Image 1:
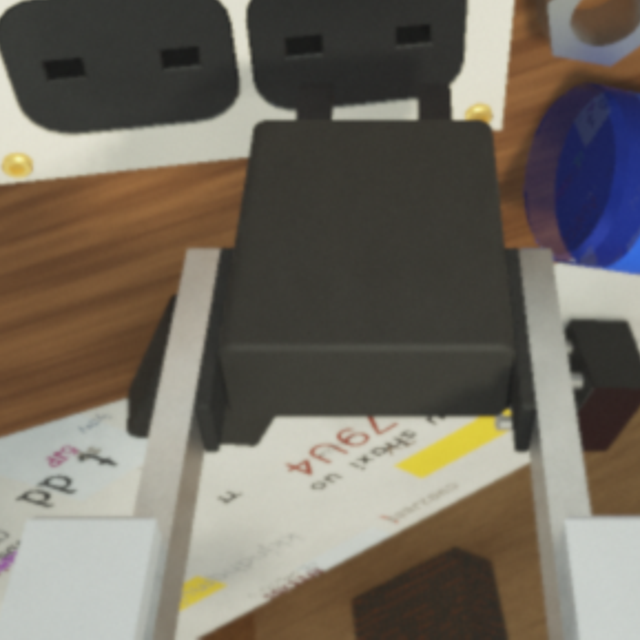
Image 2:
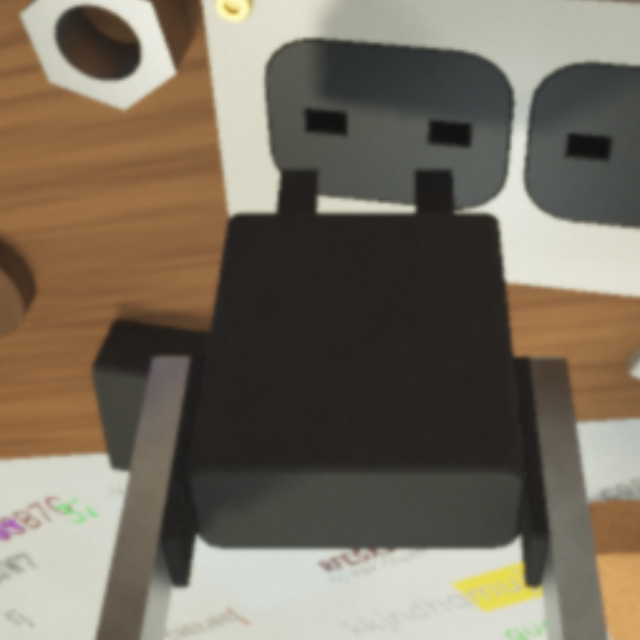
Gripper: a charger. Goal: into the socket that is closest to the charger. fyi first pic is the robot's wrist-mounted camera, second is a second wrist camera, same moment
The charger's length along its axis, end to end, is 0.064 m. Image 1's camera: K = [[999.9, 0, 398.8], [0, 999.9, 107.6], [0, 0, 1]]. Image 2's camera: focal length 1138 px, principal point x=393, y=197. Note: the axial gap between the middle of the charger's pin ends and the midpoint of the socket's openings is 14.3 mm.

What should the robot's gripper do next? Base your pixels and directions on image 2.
Swing the charger's tail end 9° left, pivoting on its tip. Move the charger 0.12 cm right. Then slide it straight in.

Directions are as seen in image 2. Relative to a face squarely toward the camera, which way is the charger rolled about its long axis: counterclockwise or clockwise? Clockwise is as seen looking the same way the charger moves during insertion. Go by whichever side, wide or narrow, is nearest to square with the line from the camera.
Counterclockwise
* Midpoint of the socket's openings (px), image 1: x=359, y=41
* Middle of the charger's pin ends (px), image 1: x=375, y=89
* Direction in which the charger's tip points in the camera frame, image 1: [0.00, -0.66, 0.75]
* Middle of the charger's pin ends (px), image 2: x=366, y=177
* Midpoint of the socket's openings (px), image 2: x=387, y=128
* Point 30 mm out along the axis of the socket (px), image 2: x=356, y=242
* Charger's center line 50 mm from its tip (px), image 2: x=359, y=420
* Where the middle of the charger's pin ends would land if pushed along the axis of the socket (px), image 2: x=380, y=126
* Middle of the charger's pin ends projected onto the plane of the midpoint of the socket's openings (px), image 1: x=365, y=42
